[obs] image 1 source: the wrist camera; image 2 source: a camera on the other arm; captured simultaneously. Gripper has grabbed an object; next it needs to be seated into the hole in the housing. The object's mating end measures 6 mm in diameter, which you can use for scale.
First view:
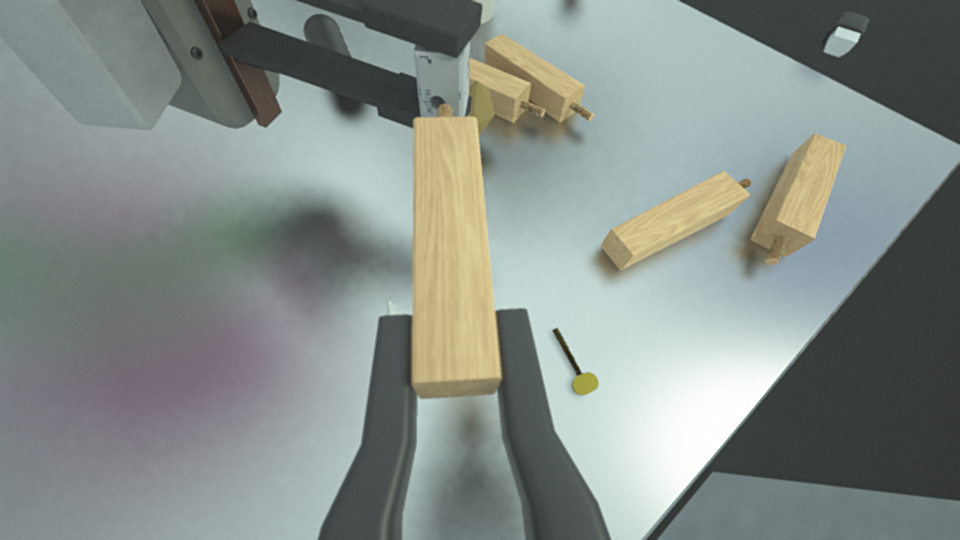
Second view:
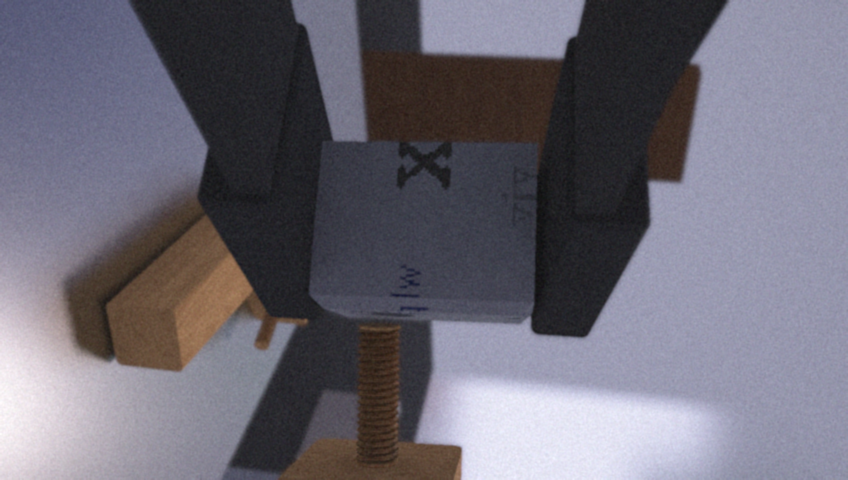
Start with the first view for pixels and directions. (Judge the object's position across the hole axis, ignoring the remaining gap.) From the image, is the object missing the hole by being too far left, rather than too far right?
No

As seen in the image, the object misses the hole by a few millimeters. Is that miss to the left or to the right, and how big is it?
To the right, 4 mm

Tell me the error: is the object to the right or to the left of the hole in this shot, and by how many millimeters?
To the right, 4 millimeters

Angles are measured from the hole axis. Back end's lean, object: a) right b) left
a

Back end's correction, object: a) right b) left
b

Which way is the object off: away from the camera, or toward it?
away

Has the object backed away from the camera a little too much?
Yes

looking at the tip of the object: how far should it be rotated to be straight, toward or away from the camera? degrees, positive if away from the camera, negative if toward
-3°

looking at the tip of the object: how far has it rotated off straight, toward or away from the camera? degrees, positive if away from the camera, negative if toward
+3°

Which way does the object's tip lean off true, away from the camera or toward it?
Away
